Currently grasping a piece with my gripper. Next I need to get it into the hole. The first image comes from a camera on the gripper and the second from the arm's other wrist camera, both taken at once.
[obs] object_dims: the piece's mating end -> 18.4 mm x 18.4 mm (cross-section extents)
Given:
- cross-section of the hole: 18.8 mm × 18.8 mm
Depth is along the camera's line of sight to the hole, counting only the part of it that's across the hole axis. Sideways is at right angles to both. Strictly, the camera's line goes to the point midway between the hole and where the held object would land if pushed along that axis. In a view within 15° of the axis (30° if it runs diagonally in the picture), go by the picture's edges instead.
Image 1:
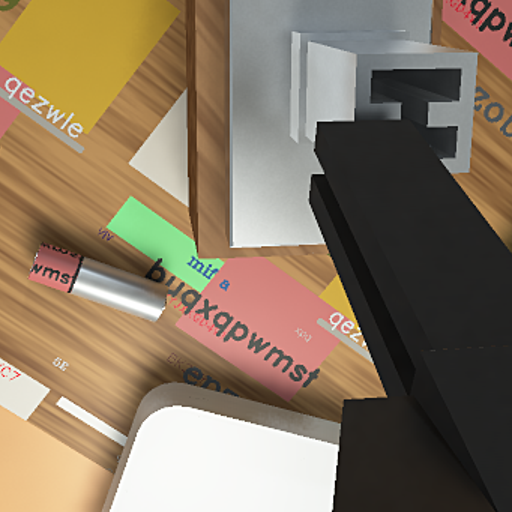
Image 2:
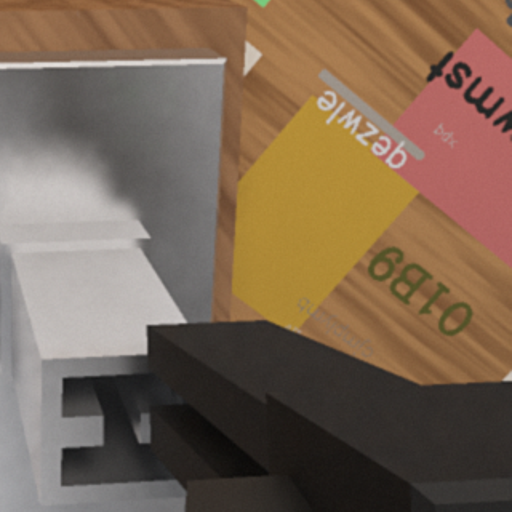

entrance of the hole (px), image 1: (414, 114)
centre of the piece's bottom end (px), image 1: (357, 161)
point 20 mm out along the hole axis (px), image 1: (456, 133)
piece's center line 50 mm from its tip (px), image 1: (457, 340)
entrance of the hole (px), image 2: (121, 429)
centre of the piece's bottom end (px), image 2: (209, 384)
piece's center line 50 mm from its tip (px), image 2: (349, 486)
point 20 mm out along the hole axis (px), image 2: (152, 508)
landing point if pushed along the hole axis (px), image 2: (203, 374)
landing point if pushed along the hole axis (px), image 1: (353, 158)
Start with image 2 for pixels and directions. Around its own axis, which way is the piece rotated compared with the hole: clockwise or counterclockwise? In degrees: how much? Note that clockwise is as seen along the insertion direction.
0 deg
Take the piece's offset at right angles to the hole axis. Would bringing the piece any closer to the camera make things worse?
Yes
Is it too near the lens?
Yes
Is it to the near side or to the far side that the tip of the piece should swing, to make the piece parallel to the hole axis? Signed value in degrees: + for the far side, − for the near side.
-16
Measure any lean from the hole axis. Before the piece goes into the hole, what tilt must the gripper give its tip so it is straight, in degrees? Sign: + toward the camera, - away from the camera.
+16°
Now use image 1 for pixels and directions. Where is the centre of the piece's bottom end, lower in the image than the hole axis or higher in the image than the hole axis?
lower
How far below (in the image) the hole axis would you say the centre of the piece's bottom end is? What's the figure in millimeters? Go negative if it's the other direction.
13.8
